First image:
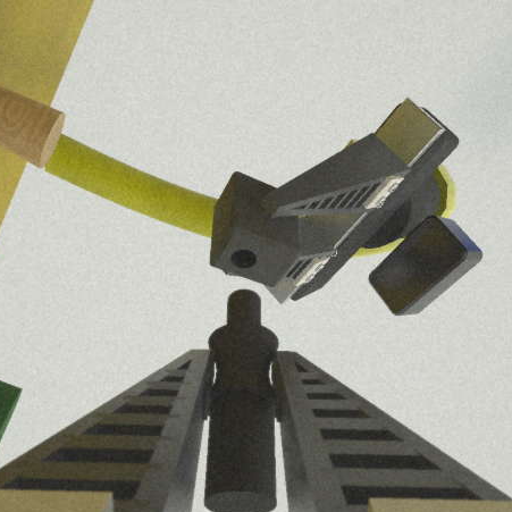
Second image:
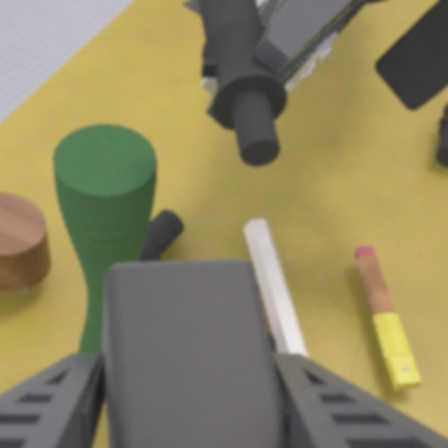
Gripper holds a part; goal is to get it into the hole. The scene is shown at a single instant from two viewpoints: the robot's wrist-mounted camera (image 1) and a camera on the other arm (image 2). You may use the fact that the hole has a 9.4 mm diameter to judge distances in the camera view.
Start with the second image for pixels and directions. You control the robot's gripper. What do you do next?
Move the part 22.0 mm to the left and 17.7 mm toward the viewer. Then guide it straight in.
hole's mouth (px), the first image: (243, 259)
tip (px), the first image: (244, 299)
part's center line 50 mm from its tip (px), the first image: (240, 497)
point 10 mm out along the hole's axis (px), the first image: (243, 279)
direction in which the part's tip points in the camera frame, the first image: [0.02, -0.76, 0.65]
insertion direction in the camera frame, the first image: [0.02, -0.76, 0.65]
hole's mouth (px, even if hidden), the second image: (165, 318)
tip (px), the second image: (260, 153)
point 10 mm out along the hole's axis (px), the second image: (159, 265)
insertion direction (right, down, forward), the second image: [0.12, 0.86, -0.50]
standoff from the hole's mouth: 44.3 mm
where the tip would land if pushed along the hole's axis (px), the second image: (302, 343)
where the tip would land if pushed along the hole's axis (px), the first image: (246, 194)
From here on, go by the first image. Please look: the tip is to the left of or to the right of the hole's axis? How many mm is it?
right, 0.5 mm
